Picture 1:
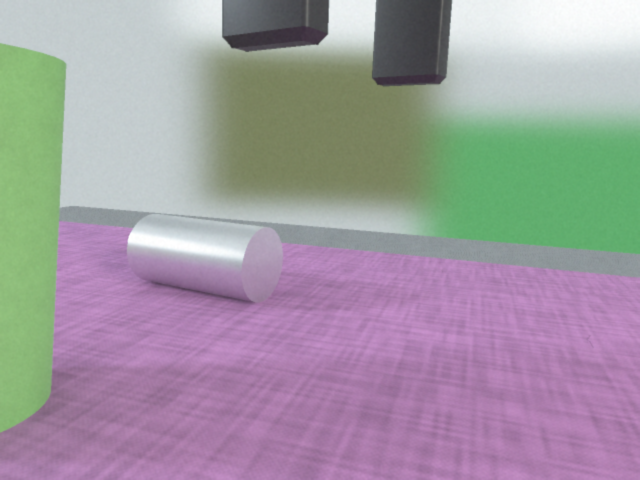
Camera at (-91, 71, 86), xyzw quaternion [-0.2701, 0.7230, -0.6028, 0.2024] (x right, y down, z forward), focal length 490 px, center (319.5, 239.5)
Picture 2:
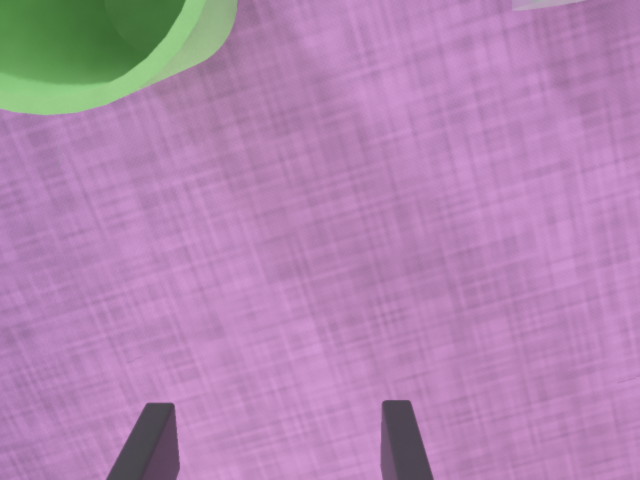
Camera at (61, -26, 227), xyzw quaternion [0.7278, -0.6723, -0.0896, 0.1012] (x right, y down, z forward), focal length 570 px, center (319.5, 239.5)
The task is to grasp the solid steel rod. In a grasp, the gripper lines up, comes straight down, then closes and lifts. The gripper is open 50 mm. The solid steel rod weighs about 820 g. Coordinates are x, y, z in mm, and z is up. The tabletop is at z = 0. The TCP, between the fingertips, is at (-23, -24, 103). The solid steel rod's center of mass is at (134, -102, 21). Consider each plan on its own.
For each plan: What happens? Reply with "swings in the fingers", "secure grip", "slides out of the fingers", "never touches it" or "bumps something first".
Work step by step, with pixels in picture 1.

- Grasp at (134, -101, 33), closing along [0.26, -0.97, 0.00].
Open fingertips: (173, 241) and (228, 228)
Their height above the table: 33 mm
Way in: clear.
The fingers overlap it by 8 mm from their tips.
They meet a corner or a slope.
That's too steep for friction to hold.
Answer: slides out of the fingers

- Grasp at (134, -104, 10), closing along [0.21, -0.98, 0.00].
Open fingertips: (177, 283) and (234, 264)
Their height above the table: 10 mm
Way in: clear.
The fingers overlap it by 32 mm from their tips.
Width at the pads: 40 mm
Once gripped, the pads press on it head-on.
Weight: about 820 g
Center of mass: (205, 255), 1 mm horizontally from the middle of where it's gripped
The pads can hold that.
Answer: secure grip

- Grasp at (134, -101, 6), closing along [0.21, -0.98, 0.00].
Open fingertips: (172, 291) and (229, 271)
Their height above the table: 6 mm
Way in: clear.
The fingers overlap it by 36 mm from their tips.
Width at the pads: 40 mm
Once gripped, the pads press on it head-on.
Weight: about 820 g
Center of mass: (205, 255), 1 mm horizontally from the middle of where it's gripped
The pads can hold that.
Answer: secure grip

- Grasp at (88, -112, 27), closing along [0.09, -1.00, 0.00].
Open fingertips: (241, 263) and (301, 247)
Their height above the table: 27 mm
Way in: clear.
The fingers overlap it by 14 mm from their tips.
They meet a corner or a slope.
That's too steep for friction to hold.
Answer: slides out of the fingers

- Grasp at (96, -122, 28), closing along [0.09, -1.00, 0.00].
Open fingertips: (245, 256) and (302, 242)
Their height above the table: 28 mm
Way in: a finger hits the solid steel rod at (232, 240).
Answer: bumps something first

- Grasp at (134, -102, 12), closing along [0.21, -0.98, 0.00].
Open fingertips: (173, 280) and (231, 262)
Their height above the table: 12 mm
Way in: clear.
The fingers overlap it by 30 mm from their tips.
Width at the pads: 41 mm
Once gripped, the pads press on it head-on.
Weight: about 820 g
Center of mass: (205, 255), 0 mm horizontally from the middle of where it's gripped
The pads can hold that.
Answer: secure grip

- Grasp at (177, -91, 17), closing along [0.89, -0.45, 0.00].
Open fingertips: (143, 244) and (151, 261)
Their height above the table: 17 mm
Way in: a finger hits the solid steel rod at (165, 227).
Answer: bumps something first
